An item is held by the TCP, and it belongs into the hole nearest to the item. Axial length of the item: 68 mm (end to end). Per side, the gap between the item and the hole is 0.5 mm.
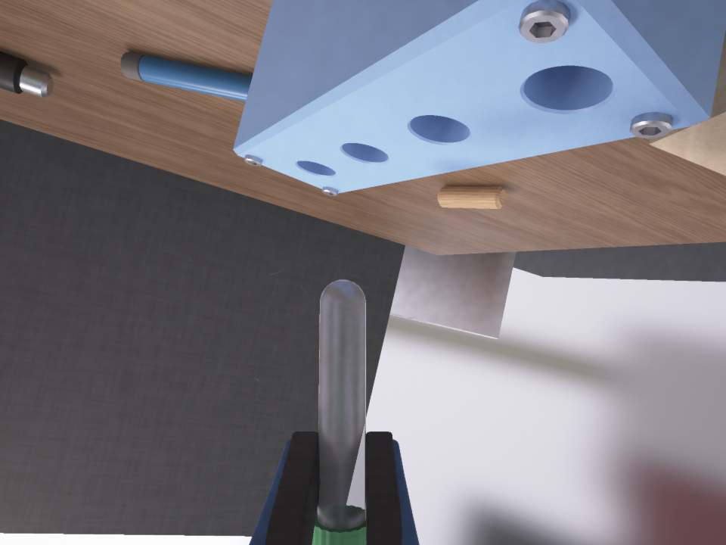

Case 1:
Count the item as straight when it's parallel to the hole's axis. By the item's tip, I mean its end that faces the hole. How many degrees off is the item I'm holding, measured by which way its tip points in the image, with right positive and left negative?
-13.1°
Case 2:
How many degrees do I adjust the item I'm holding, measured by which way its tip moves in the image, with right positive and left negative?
13.1°
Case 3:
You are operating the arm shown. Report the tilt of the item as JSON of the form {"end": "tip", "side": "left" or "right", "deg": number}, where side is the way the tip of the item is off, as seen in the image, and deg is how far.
{"end": "tip", "side": "left", "deg": 13.1}
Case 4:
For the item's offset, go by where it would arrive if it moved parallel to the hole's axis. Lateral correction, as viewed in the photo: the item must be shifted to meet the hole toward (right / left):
Left
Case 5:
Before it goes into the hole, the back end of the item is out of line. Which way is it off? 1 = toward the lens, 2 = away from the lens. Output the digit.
1
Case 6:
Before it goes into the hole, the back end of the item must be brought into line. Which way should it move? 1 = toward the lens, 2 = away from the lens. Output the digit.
2
